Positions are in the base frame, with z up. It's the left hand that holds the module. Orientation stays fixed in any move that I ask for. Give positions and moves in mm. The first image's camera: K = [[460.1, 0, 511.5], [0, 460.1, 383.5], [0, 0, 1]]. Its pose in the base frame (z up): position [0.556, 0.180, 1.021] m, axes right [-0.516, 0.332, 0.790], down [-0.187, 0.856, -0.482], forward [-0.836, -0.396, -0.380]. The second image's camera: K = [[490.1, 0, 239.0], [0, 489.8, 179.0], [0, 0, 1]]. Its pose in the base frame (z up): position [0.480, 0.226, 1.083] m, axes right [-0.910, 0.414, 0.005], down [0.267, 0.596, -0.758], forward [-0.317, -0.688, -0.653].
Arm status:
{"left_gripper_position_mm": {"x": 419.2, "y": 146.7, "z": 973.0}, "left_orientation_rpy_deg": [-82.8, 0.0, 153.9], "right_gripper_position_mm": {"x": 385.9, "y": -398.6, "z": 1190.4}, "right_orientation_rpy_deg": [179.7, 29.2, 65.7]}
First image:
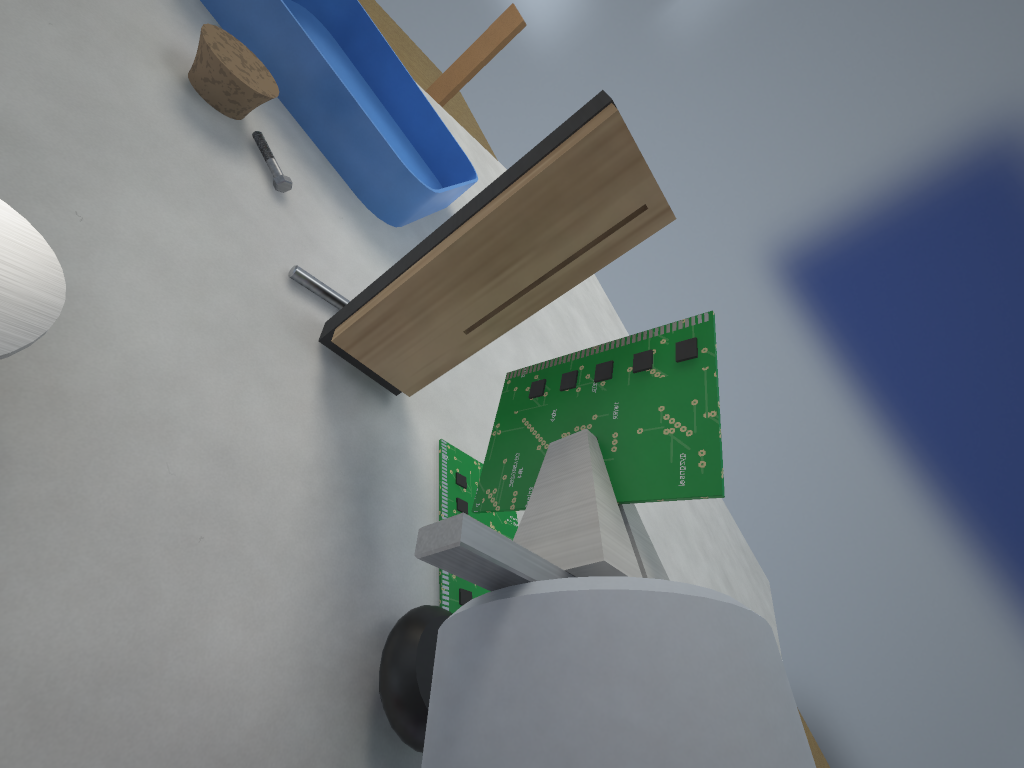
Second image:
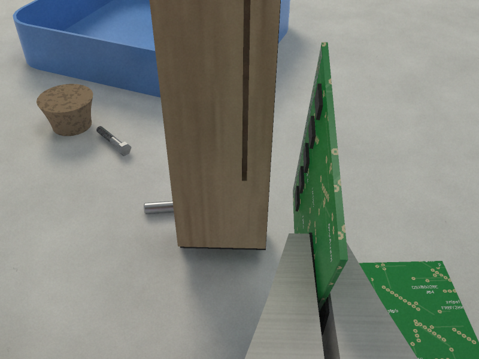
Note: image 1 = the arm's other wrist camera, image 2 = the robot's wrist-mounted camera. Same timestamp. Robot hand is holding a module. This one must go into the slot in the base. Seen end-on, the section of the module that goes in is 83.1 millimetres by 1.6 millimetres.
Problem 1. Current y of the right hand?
-398.6 mm

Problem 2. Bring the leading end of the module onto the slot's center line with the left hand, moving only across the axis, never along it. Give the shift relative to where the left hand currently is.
{"x": 18.7, "y": -9.1, "z": -2.8}
